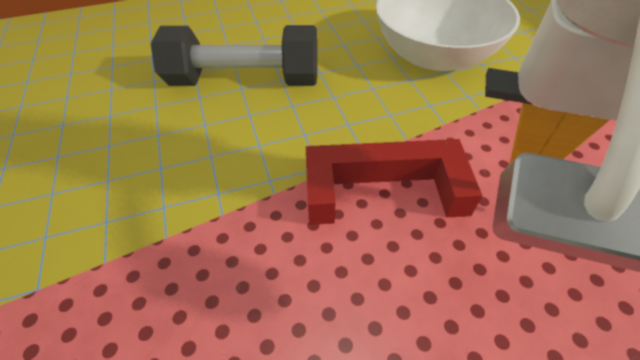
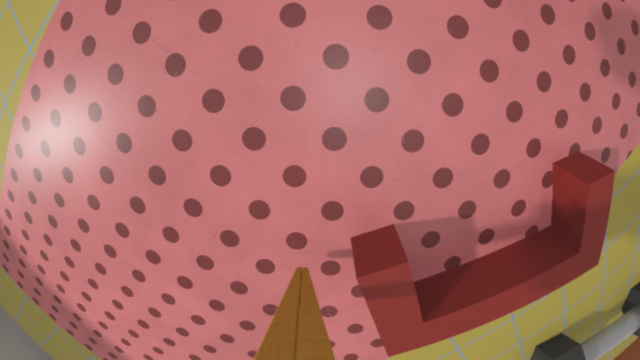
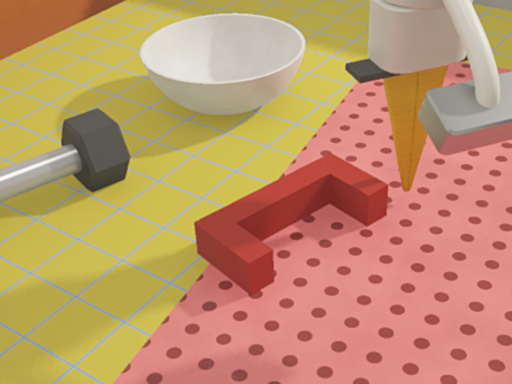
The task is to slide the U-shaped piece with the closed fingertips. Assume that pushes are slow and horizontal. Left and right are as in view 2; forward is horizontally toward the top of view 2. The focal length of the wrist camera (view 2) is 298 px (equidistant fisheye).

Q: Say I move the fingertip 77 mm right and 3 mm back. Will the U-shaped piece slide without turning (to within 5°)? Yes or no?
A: Yes
